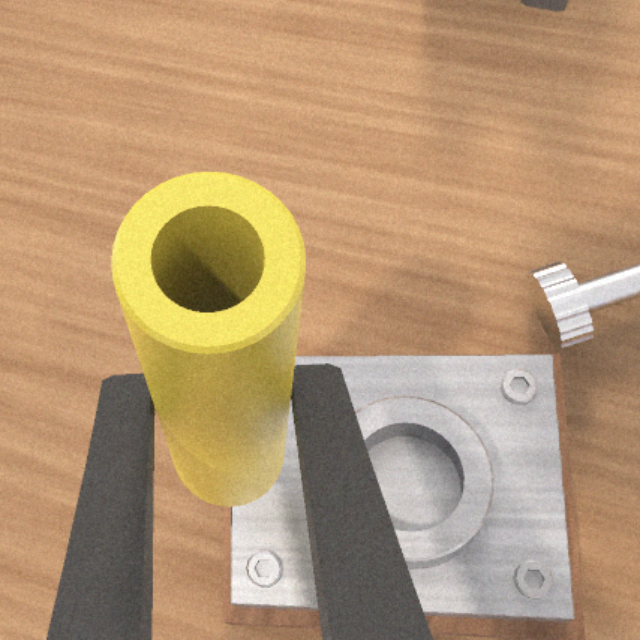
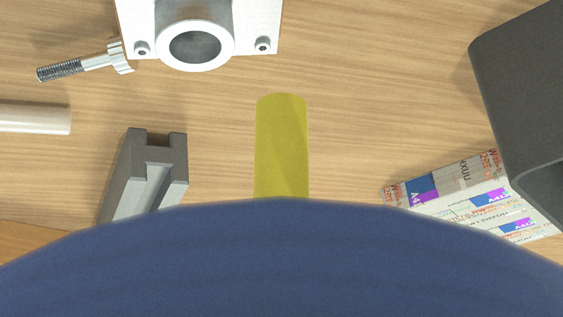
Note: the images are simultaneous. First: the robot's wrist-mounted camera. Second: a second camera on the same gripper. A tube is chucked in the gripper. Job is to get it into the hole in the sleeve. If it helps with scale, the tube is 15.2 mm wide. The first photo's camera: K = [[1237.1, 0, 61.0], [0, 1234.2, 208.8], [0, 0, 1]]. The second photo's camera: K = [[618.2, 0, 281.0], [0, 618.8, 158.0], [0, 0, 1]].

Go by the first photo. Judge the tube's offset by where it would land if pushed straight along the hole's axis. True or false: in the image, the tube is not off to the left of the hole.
False

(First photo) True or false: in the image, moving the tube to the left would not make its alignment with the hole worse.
False

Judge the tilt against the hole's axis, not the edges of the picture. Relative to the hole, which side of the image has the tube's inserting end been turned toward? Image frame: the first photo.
Left

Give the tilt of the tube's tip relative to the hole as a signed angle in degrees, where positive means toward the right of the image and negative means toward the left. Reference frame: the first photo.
-6°
